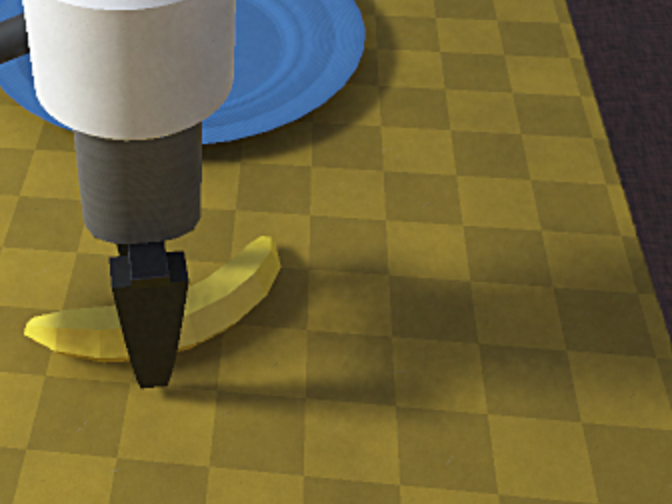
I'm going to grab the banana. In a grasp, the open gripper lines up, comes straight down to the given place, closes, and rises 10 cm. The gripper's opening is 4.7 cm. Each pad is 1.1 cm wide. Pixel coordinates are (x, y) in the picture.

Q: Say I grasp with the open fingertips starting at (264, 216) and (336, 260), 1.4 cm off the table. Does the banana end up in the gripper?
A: No.
